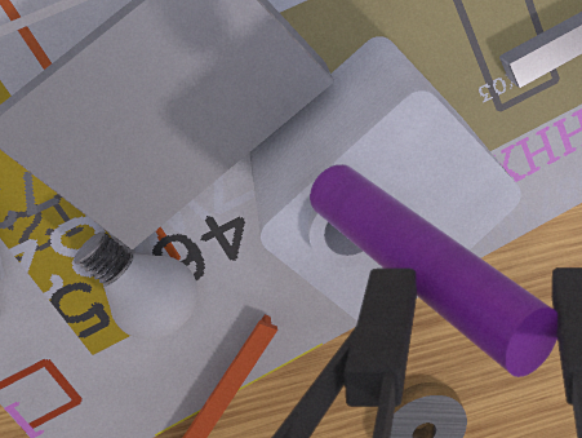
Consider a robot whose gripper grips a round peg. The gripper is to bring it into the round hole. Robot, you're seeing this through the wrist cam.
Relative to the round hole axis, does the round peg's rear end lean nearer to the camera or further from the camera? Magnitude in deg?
6 degrees further
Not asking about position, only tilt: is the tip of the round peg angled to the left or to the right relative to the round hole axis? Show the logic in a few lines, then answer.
Tip at [334, 190]
50 mm back along its center line: [452, 280]
If it were straight, that would be at [372, 302]
The difference has a component of 84.0 px to the right
At about 4.93 px/mm, that's 84.0 / 4.93 = 17.0 mm
Its rear end leans asin(17.0 / 50) = 20° that way, so its tip points to the left
Answer: Left
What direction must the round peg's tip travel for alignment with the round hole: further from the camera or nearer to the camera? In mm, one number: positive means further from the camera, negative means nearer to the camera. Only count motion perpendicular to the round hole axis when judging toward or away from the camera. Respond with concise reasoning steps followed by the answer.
Tip at [334, 190], round hole at [351, 231]
Gap along the axis ≈ 6.4 mm
Pushed straight in, it lands at [331, 179]
Its miss has a component of 56.0 px nearer to the camera
Scale that way ≈ 3.22 px/mm
Offset = 56.0 / 3.22 = 17.4 mm
Answer: 17.4
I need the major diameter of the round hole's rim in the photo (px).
56
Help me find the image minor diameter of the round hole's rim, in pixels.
46
